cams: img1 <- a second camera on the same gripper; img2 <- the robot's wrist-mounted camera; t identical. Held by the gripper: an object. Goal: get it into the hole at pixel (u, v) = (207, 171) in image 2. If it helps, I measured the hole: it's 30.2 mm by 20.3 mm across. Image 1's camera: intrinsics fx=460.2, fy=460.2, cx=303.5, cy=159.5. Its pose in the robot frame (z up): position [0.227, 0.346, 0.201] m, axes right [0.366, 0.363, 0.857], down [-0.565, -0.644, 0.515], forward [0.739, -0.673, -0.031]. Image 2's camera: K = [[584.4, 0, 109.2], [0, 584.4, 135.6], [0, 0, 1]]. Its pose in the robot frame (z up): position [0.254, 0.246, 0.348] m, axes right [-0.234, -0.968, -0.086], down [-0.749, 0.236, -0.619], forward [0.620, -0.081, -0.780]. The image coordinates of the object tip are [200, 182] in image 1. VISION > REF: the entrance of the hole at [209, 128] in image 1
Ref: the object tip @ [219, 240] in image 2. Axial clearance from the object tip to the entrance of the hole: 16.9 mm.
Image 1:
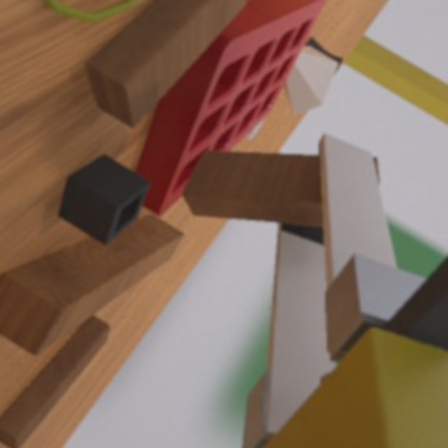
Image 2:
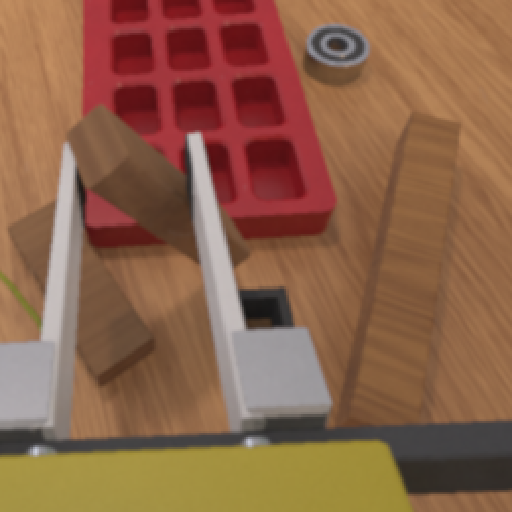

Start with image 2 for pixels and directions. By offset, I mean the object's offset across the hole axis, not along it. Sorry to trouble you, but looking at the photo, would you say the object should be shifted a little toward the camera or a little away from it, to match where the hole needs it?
away
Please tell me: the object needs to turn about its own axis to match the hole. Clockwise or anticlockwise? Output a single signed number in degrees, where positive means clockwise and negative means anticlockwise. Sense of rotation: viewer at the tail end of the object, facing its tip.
+20
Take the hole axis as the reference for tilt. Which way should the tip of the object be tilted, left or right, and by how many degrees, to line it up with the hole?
Left, 31 degrees
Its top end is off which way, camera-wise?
Toward the camera.
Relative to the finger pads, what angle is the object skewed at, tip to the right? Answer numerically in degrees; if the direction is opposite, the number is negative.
+32
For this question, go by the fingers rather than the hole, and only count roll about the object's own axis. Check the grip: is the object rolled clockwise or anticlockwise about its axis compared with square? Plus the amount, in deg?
Anticlockwise, 20°
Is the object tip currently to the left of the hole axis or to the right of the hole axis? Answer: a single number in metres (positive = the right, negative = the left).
+0.0068
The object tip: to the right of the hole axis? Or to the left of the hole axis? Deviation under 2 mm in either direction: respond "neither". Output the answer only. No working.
Right
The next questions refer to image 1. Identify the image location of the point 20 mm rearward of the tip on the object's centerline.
[245, 185]
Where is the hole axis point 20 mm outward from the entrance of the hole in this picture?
[244, 149]
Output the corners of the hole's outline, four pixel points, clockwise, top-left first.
[201, 122], [230, 101], [216, 133], [187, 157]
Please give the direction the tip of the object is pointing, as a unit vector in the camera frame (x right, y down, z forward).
[-0.95, -0.04, 0.29]
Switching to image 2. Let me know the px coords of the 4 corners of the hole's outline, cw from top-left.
[179, 143], [227, 140], [238, 200], [186, 204]
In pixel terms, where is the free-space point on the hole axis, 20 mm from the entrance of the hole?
[210, 141]
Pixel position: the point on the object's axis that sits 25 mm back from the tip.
[181, 211]
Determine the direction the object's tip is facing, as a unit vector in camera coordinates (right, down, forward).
[0.60, 0.48, 0.64]
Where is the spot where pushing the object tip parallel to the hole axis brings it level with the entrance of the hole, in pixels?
[216, 262]
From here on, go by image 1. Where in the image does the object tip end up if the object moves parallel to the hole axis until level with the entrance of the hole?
[164, 160]
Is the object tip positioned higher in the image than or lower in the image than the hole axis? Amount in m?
Lower, 0.0223 m
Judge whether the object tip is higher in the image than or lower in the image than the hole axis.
Lower
